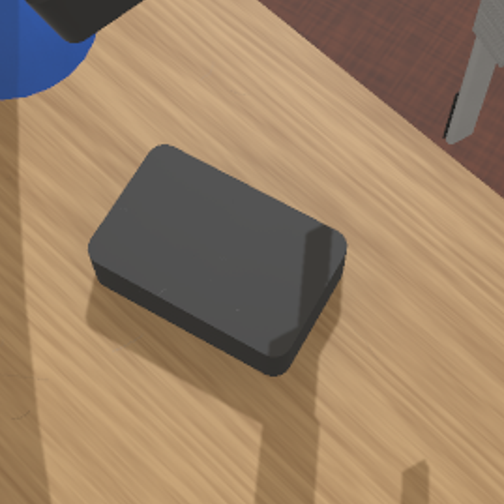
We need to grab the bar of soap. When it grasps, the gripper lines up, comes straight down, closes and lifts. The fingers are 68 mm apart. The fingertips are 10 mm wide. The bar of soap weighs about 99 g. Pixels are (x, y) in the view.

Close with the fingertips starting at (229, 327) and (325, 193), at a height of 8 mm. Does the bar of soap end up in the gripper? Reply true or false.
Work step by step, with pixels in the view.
Way in: a finger hits the bar of soap at (216, 307).
Answer: false
